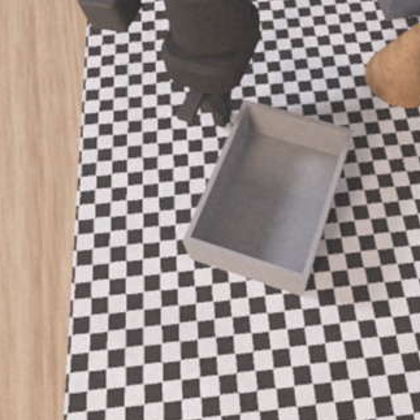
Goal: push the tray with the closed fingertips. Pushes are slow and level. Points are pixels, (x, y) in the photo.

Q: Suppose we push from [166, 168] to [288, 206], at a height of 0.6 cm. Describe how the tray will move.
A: It slides along with almost no turn.
